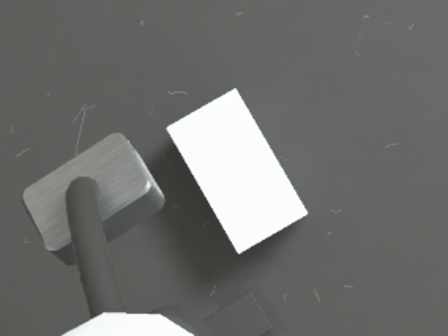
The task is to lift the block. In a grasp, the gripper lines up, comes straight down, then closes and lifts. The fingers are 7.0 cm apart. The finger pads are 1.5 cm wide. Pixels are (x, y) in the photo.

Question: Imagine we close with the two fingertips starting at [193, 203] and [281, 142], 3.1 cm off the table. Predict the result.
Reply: It's held firmly, and lifts cleanly.
